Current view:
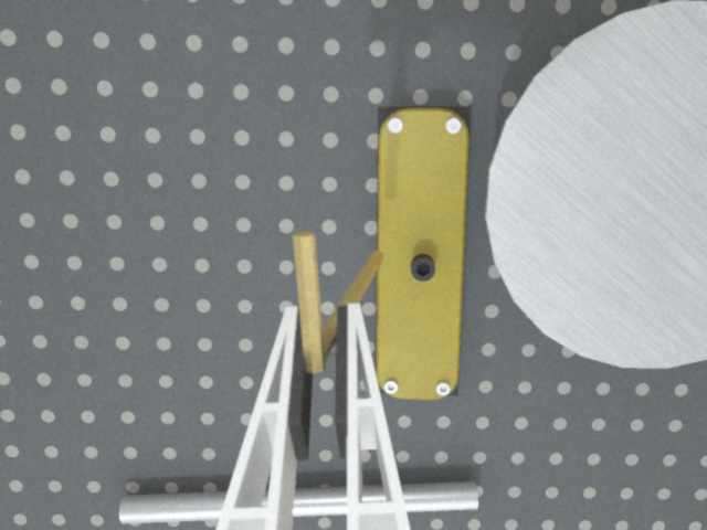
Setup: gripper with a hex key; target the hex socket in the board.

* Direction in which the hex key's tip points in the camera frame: [0.20, -0.29, 0.93]
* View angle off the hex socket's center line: 14 deg
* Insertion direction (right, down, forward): [0.08, -0.24, 0.97]
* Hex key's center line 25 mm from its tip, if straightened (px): (373, 276)
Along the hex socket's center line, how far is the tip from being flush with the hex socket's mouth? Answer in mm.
Can't tell exactly when looking along the axis: probably 10 to 32 mm. A look from the side would settle it.
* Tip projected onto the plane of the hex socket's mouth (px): (379, 246)
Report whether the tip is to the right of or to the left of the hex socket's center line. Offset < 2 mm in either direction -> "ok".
Left
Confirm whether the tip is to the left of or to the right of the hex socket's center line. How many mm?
15 mm left
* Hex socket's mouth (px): (423, 269)
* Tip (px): (377, 256)
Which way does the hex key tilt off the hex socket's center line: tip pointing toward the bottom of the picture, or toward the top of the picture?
Up
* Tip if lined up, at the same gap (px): (424, 280)
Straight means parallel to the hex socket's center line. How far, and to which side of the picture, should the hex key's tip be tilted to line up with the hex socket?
7° to the left
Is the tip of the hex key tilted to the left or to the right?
The tip is tilted to the right.
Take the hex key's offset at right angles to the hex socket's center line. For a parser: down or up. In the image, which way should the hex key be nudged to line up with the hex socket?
down
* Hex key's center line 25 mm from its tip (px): (362, 281)
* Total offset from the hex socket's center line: 17 mm
